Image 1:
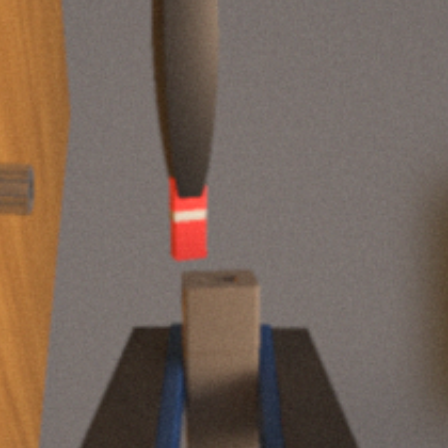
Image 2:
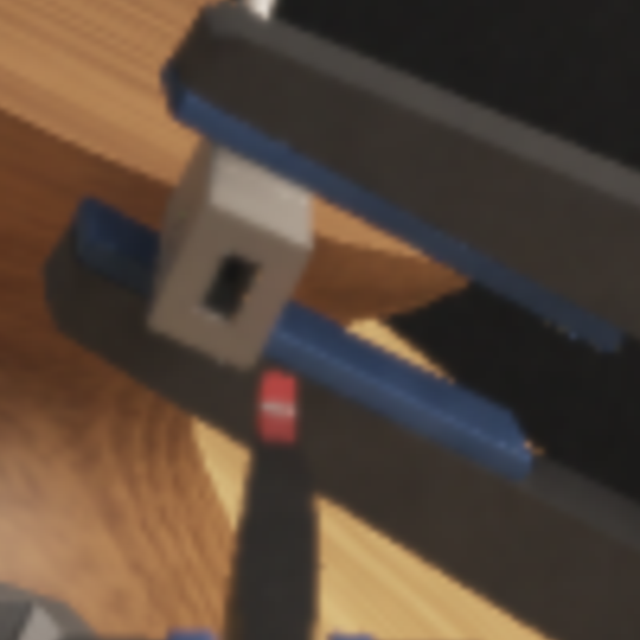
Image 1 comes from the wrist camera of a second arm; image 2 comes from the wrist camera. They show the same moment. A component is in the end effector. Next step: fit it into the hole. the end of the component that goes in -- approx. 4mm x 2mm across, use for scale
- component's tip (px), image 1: (188, 257)
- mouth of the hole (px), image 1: (218, 278)
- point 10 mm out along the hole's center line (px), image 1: (218, 205)
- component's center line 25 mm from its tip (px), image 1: (184, 50)
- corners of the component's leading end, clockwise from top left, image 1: (171, 257), (200, 253), (206, 257), (176, 261)
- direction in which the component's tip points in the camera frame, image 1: [0.01, 0.97, 0.25]
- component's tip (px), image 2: (274, 401)
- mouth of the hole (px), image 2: (228, 288)
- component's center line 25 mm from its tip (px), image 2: (271, 582)
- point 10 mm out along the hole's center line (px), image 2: (224, 345)
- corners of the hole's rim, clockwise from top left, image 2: (226, 251), (260, 267), (231, 323), (197, 308)
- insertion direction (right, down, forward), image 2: [0.01, -0.40, 0.92]
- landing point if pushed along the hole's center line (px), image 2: (275, 374)
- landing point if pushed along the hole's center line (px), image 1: (189, 292)
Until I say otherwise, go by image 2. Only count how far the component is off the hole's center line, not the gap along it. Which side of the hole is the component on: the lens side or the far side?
the far side
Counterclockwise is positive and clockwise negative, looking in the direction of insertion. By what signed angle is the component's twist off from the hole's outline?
+17.2°
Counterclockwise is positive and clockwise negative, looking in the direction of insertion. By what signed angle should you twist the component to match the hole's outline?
-17.2°
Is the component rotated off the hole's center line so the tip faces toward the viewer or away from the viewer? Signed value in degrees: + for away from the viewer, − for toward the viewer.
0.0
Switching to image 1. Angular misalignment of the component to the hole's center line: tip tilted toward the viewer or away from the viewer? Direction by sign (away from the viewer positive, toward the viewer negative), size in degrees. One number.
0.0
